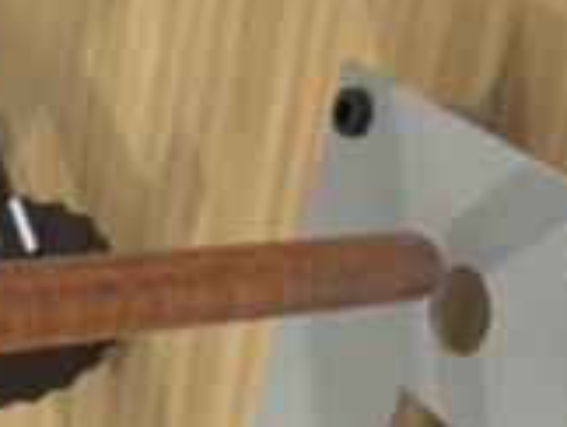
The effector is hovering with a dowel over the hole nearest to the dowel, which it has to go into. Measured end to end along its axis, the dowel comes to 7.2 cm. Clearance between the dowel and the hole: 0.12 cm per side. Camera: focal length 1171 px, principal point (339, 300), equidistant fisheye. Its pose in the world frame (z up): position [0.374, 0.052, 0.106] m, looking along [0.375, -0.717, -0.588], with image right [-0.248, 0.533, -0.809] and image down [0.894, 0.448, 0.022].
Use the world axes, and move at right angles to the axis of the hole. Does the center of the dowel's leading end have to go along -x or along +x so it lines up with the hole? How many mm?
3.7 mm +x
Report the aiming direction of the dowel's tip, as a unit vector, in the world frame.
[-0.06, -0.04, -1.00]
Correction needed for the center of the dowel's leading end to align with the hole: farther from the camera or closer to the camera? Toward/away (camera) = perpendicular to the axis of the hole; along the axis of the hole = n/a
closer
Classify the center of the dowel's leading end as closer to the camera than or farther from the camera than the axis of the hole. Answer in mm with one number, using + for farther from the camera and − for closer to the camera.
2.0
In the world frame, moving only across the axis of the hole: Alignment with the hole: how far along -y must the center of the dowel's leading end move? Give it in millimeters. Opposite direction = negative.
-4.1
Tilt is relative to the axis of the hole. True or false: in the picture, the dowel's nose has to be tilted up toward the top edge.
False
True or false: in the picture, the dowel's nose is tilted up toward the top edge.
True
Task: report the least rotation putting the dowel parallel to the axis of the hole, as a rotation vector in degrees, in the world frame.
[2, -3, 0]
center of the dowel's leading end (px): (433, 263)
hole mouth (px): (459, 310)
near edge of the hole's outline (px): (490, 310)
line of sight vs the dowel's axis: 48.7°
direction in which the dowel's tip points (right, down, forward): [0.80, -0.09, 0.59]
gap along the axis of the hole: 1.9 mm
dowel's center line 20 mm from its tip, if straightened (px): (282, 264)
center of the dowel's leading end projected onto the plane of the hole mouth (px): (446, 263)
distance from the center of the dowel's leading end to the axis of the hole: 5.6 mm
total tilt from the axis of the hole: 4.1°
